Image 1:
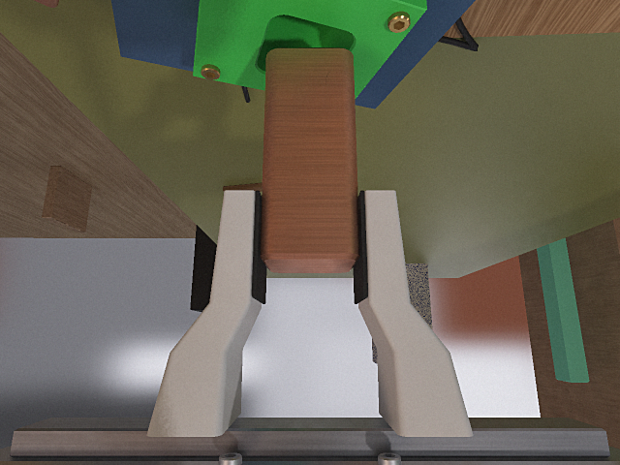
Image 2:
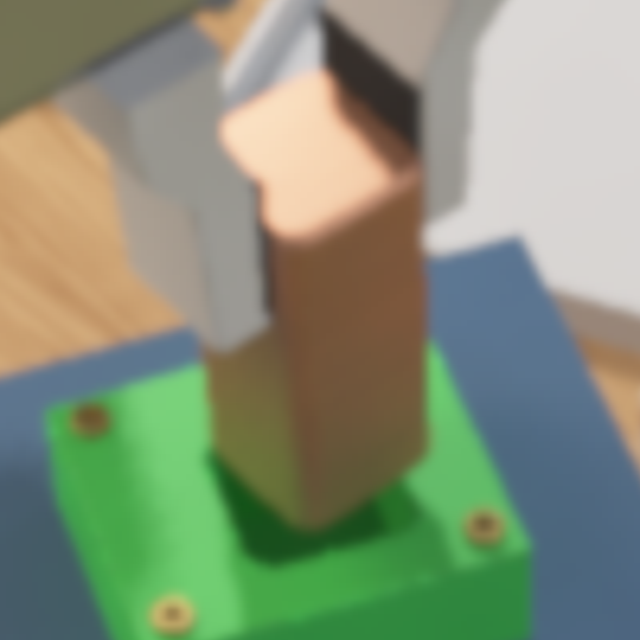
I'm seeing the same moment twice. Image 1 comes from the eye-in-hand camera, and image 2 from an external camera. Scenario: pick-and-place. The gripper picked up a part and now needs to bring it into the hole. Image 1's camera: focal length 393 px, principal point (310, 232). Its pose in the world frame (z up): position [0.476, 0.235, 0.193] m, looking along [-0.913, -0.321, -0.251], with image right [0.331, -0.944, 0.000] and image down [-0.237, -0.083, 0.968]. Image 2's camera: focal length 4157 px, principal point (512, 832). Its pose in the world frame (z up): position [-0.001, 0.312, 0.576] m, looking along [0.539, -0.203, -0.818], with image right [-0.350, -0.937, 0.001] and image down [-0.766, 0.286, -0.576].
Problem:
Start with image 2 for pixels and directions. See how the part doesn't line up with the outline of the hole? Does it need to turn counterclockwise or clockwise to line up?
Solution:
clockwise
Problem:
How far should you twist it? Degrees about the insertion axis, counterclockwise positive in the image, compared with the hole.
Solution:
-19
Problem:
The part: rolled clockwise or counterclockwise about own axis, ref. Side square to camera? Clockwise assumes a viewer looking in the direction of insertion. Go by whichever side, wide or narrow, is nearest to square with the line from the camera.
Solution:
counterclockwise
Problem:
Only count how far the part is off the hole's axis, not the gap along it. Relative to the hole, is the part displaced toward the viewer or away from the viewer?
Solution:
Away from the viewer
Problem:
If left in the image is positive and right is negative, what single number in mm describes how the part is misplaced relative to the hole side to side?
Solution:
-2 mm
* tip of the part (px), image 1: (309, 73)
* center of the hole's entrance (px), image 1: (303, 54)
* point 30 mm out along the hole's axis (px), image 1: (303, 141)
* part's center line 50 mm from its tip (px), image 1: (309, 229)
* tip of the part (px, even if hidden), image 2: (320, 448)
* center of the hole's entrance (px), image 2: (310, 483)
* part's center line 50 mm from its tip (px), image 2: (307, 207)
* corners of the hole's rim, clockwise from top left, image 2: (199, 444), (364, 397), (423, 523), (254, 572)
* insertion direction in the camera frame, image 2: [0.00, 0.58, 0.82]
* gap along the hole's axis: 7 mm
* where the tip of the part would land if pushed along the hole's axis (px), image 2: (322, 478)
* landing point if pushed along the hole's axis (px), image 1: (309, 55)
